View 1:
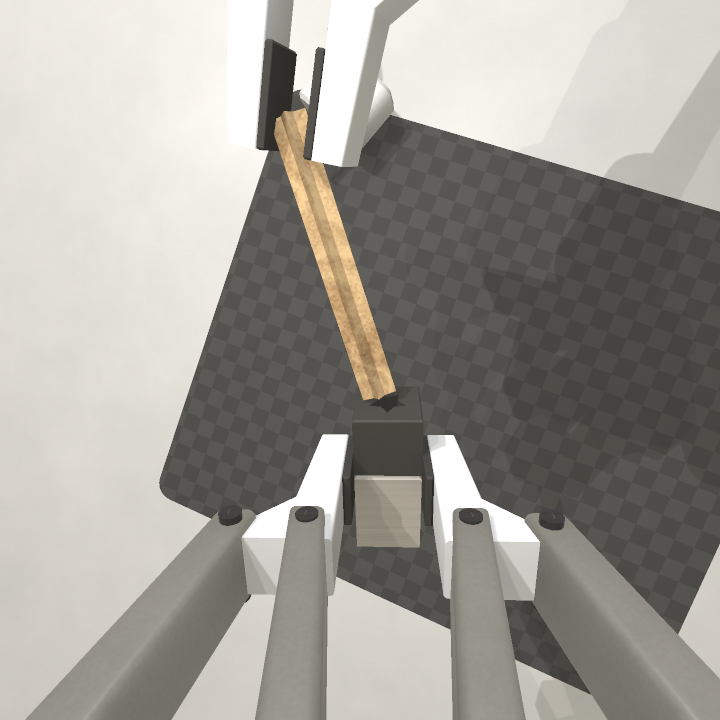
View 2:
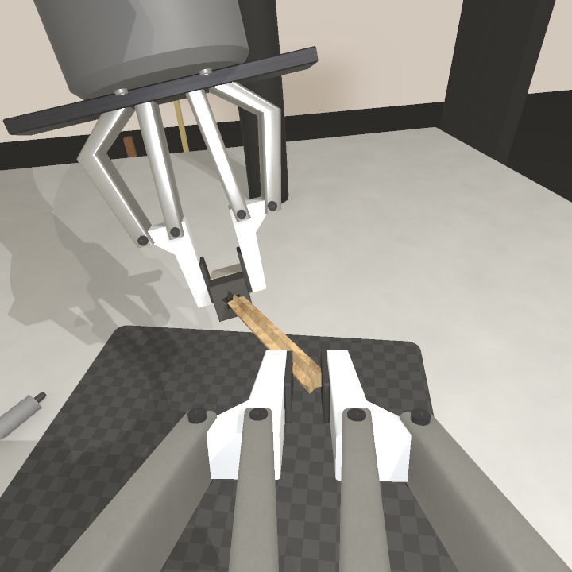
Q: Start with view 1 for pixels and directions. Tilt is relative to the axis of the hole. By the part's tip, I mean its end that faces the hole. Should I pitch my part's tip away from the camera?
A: Yes.

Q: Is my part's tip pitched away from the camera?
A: No.

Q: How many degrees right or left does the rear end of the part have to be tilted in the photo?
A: 17° right.

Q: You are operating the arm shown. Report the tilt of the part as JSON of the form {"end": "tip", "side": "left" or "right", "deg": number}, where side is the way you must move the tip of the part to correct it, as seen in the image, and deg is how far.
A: {"end": "tip", "side": "left", "deg": 17}

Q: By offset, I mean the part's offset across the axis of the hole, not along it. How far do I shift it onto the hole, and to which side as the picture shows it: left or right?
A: 1.9 mm to the right

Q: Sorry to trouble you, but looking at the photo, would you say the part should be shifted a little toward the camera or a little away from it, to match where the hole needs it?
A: toward

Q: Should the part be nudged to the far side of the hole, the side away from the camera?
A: No

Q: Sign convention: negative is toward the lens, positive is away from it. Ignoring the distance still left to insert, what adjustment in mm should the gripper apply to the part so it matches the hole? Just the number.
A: -1.2
